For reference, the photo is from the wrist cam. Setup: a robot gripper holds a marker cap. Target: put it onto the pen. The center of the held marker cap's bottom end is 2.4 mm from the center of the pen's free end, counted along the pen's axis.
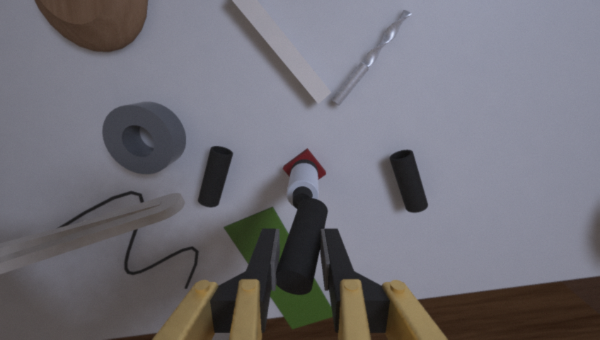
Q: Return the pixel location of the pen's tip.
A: (301, 206)

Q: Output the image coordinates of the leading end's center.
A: (313, 209)

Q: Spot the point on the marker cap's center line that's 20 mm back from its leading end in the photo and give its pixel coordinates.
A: (305, 237)

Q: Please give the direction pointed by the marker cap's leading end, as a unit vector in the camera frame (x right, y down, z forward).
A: [0.23, -0.55, 0.80]

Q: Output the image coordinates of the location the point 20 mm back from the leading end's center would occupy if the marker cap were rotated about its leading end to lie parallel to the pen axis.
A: (313, 230)

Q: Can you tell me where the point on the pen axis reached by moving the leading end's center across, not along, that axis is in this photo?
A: (301, 209)

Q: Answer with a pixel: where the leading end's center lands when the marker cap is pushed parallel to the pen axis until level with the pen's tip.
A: (313, 207)

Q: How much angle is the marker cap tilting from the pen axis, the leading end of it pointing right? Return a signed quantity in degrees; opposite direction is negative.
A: 10

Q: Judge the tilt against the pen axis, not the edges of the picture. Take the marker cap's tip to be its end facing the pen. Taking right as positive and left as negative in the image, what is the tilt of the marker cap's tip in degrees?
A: 10°

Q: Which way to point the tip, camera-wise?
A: Away from the camera.

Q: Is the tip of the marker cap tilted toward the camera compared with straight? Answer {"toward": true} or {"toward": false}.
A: {"toward": true}
